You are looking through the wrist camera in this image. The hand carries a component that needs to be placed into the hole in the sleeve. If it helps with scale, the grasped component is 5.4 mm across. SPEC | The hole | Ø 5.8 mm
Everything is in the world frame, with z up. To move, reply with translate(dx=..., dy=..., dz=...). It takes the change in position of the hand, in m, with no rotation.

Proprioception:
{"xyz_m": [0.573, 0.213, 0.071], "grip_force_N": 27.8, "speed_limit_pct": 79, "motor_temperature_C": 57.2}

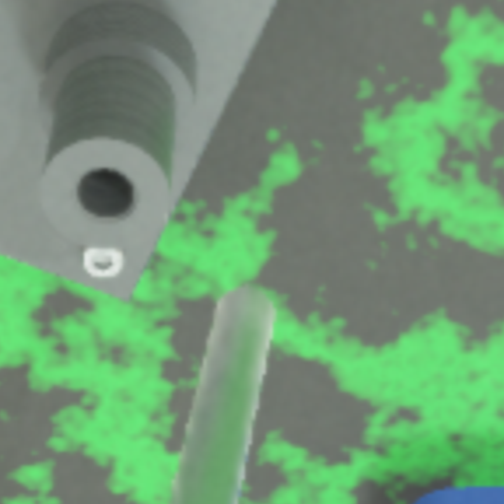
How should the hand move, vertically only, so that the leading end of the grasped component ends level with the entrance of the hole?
translate(dx=0.000, dy=0.000, dz=-0.021)

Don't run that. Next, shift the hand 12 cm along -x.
translate(dx=-0.120, dy=0.000, dz=0.000)
